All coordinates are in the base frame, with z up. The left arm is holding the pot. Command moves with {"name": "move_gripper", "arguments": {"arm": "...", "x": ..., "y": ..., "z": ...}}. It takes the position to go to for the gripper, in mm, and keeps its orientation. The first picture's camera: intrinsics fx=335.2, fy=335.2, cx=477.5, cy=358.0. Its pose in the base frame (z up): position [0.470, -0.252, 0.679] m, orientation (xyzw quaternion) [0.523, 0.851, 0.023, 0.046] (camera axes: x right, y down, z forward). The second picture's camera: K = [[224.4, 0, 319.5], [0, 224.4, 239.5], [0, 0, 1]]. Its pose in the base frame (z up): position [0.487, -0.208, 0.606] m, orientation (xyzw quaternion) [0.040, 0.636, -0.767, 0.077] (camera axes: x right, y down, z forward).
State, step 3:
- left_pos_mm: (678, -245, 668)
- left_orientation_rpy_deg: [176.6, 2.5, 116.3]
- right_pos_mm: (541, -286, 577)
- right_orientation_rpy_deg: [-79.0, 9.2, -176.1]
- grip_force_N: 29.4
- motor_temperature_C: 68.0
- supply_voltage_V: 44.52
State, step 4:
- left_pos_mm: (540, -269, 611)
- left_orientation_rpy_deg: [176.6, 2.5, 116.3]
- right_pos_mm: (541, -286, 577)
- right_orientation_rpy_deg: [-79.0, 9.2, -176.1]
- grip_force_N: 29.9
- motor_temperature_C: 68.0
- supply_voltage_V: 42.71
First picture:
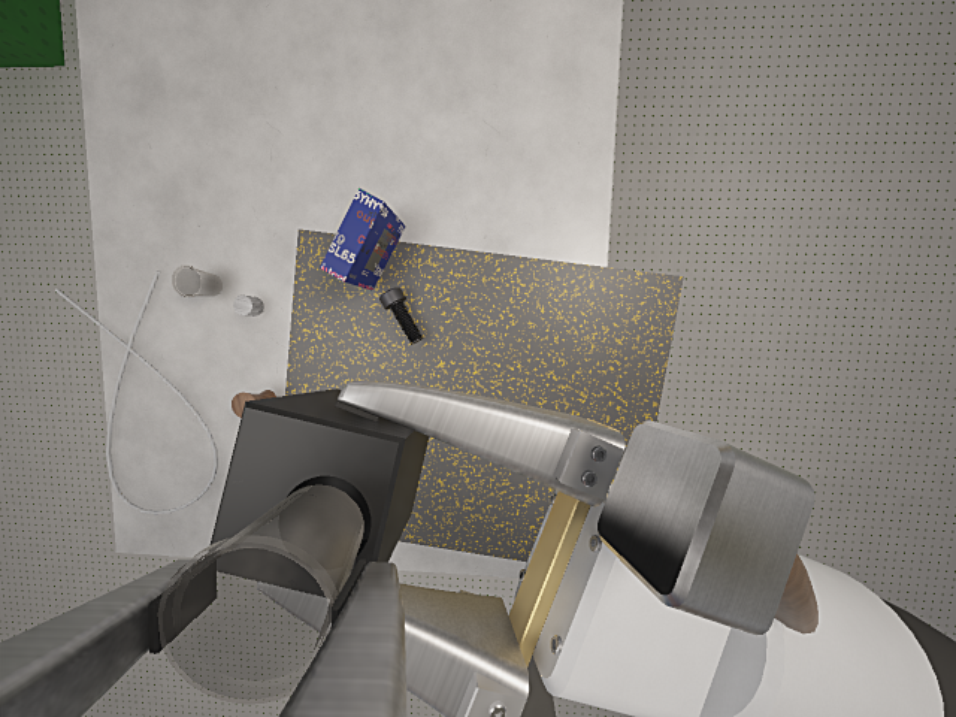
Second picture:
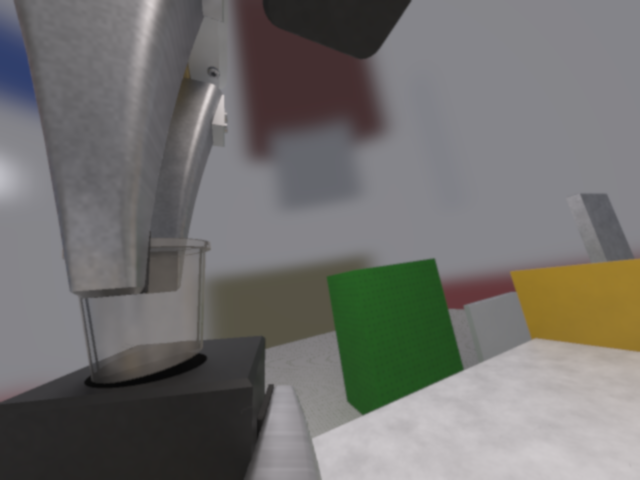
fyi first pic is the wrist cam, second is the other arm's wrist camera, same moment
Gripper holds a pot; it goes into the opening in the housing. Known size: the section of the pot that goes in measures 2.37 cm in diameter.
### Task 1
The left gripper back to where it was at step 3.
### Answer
{"name": "move_gripper", "arguments": {"arm": "left", "x": 678, "y": -245, "z": 668}}
